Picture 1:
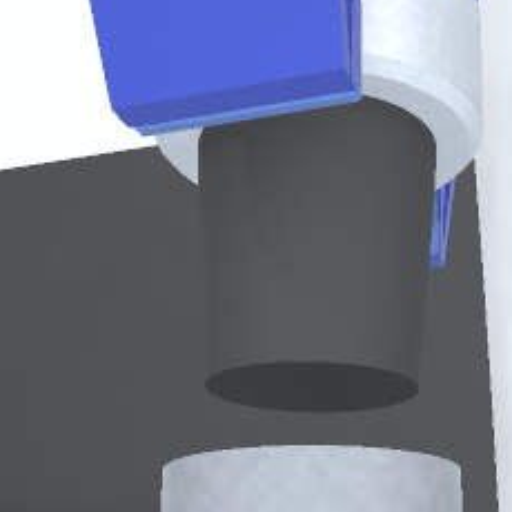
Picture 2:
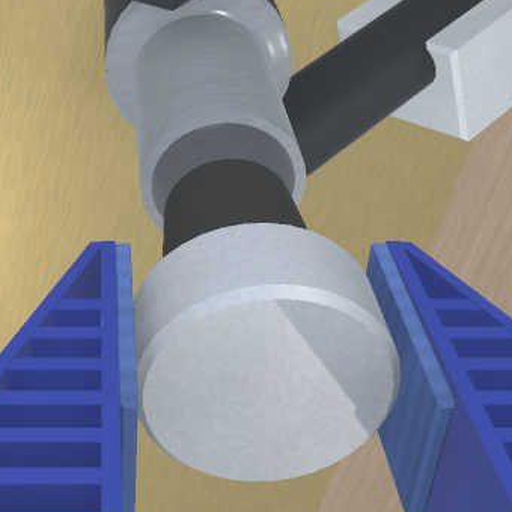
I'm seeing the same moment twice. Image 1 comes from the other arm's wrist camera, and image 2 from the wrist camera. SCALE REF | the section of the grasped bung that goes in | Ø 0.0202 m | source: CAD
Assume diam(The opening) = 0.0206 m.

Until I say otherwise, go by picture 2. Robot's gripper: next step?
It's lined up and straight, so push it straight in.
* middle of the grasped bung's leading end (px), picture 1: [312, 389]
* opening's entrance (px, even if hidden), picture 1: [311, 473]
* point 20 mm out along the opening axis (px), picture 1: [311, 240]
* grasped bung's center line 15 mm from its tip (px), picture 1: [315, 218]
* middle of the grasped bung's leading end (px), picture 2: [227, 213]
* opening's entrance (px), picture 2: [222, 184]
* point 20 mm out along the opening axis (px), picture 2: [241, 275]
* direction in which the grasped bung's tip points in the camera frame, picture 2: [0.00, -0.48, 0.88]
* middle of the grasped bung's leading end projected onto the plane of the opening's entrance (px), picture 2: [221, 184]
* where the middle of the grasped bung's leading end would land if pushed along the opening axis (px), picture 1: [312, 473]
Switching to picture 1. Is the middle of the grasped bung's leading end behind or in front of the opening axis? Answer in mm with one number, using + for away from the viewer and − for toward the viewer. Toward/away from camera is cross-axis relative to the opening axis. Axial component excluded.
0.1
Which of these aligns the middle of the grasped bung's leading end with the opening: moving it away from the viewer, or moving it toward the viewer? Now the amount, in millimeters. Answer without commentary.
0.1 mm toward
